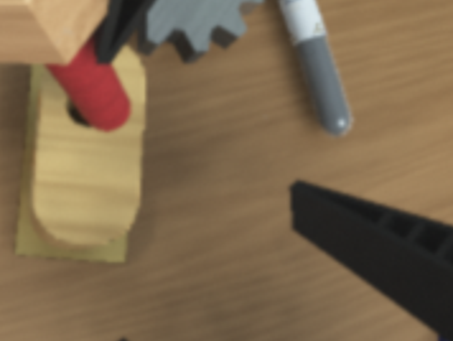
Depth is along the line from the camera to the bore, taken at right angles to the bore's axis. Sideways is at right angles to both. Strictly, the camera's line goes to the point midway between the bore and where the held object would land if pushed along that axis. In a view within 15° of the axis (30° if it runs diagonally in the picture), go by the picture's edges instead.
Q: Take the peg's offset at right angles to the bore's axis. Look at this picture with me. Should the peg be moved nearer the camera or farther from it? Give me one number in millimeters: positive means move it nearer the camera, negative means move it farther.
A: -3.2 mm
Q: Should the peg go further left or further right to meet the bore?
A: left
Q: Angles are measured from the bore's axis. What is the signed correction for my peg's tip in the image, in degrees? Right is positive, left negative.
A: -19°
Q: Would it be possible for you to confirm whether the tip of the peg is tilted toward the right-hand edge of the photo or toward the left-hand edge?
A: It is tilted toward the right-hand edge.
